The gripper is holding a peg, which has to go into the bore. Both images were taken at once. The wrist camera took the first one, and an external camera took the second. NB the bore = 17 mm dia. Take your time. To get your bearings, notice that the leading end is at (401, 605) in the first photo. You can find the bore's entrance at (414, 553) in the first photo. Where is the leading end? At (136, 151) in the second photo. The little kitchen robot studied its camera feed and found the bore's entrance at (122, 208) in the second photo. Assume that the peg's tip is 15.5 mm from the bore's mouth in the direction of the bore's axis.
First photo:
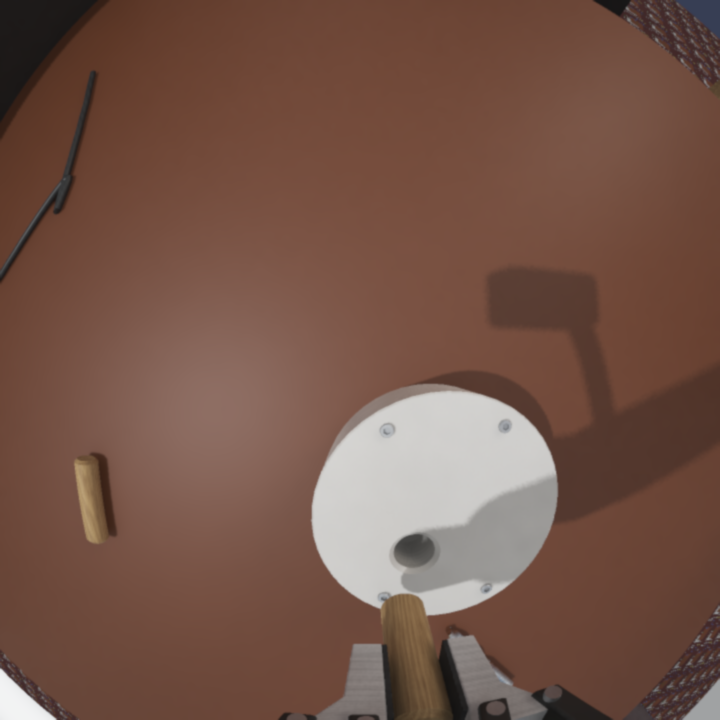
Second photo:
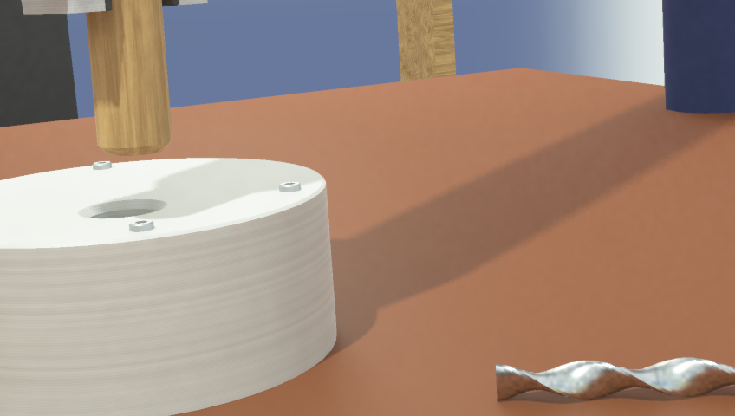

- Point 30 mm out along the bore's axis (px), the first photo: (425, 598)
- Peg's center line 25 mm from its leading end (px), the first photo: (409, 650)
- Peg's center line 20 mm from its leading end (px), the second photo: (128, 60)
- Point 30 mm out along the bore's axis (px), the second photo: (109, 80)
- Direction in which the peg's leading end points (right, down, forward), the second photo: [0.05, 0.98, 0.19]
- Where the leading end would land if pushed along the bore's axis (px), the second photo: (143, 220)
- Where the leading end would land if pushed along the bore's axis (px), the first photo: (398, 583)

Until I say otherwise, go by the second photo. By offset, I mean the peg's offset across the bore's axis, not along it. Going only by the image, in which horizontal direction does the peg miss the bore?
Rightward

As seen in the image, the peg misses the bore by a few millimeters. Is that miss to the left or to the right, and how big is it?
To the right, 4 mm

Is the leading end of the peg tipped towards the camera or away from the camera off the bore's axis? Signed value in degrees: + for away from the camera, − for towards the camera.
-1

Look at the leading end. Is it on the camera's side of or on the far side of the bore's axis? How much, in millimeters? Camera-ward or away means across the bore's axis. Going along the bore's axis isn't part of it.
16 mm to the camera's side

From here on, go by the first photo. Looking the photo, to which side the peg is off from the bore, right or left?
Left

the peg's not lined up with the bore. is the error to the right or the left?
to the left
